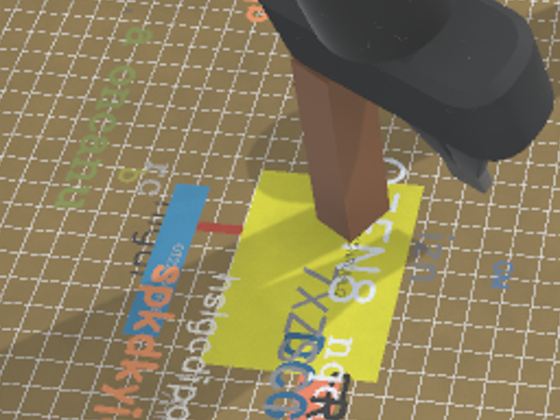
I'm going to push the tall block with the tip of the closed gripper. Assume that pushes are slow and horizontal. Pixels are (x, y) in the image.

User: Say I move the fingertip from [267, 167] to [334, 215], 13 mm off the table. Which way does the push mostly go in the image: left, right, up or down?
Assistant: right

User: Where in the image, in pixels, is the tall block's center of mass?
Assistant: [342, 138]

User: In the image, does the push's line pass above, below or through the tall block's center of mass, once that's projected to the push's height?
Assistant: Below it

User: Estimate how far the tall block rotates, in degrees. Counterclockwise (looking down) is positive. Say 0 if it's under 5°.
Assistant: 60
